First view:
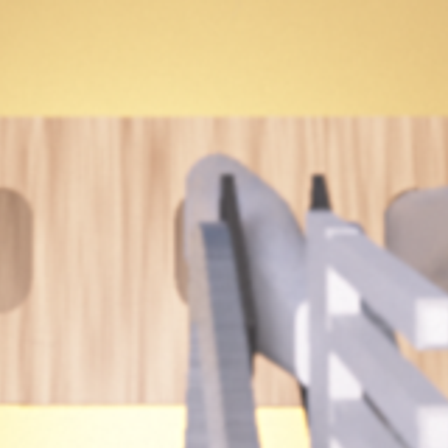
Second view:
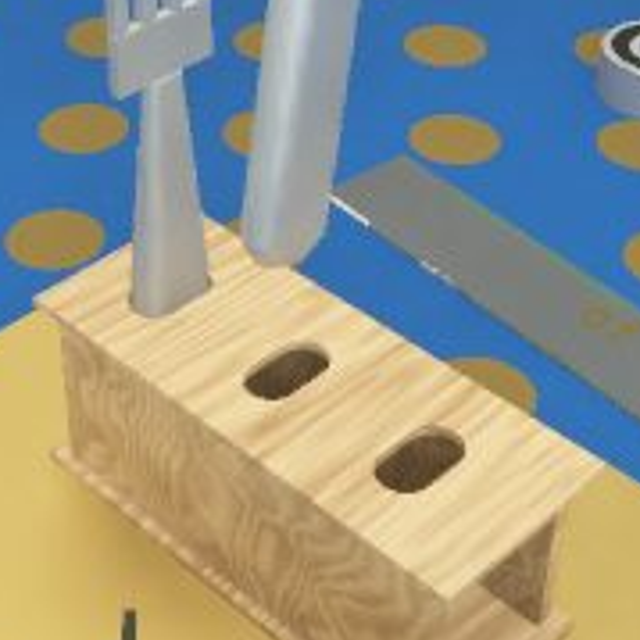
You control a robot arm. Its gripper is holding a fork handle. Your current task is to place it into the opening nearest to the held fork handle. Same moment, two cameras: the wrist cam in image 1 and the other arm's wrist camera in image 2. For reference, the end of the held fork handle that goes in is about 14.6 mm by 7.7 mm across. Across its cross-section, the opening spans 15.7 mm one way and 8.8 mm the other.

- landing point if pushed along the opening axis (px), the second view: (277, 375)
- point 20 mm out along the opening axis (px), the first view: (212, 234)
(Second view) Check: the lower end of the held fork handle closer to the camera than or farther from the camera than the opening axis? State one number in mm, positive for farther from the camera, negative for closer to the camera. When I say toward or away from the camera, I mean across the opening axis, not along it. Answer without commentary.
-1
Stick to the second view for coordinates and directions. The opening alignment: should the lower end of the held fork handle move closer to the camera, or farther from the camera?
farther
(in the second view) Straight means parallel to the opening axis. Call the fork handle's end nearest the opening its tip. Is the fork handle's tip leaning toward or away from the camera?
It's leaning toward the camera.
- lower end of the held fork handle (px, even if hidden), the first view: (214, 214)
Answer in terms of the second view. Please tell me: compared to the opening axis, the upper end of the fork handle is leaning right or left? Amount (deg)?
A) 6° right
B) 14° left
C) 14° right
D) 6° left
A
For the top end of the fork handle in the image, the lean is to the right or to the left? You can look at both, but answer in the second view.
right
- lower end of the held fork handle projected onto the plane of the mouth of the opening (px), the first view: (209, 234)
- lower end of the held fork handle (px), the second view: (279, 258)
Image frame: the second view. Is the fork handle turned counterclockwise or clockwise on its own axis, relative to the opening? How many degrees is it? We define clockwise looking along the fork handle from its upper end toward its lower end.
0°
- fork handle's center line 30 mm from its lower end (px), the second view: (306, 62)
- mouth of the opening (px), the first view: (208, 250)
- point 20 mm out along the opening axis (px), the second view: (289, 267)
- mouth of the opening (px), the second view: (286, 369)
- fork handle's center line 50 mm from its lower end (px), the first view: (272, 284)
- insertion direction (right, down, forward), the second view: [0.00, 0.81, 0.59]
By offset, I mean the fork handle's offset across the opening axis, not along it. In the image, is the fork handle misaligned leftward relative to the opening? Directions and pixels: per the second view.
Yes
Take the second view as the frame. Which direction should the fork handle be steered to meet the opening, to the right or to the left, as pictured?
It should be steered to the right.
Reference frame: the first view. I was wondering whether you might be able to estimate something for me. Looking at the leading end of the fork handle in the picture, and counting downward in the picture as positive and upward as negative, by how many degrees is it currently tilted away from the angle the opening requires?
-13°
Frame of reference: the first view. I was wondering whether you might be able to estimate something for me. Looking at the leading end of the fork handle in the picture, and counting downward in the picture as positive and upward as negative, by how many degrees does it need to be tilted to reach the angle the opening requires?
+13°
